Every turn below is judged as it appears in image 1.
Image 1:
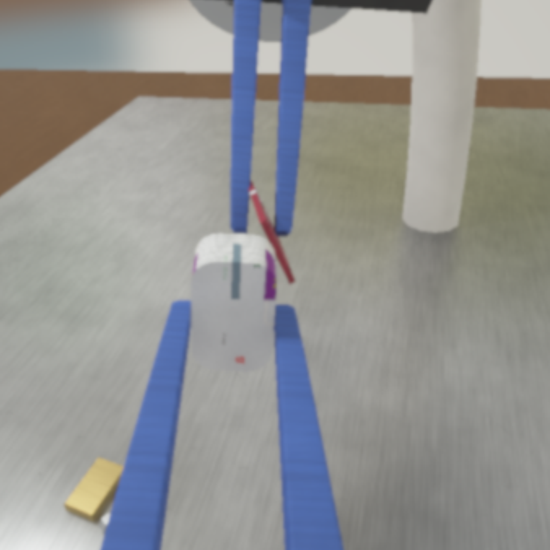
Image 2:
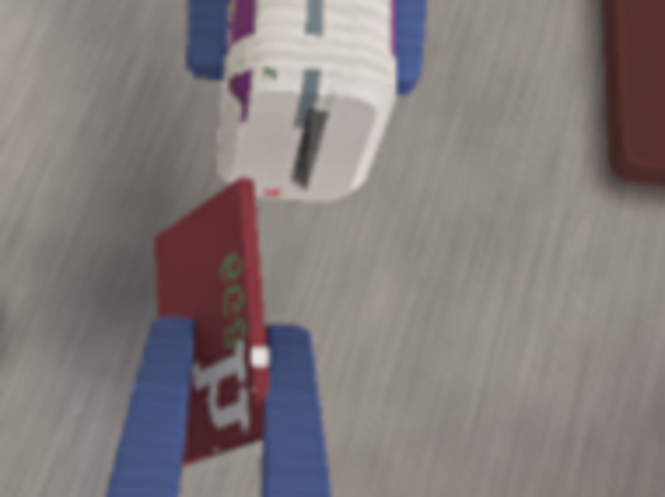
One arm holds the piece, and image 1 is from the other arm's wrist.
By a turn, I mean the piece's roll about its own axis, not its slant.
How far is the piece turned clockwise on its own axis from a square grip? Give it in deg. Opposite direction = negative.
-29
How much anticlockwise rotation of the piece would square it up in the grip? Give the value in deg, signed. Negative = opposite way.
-29
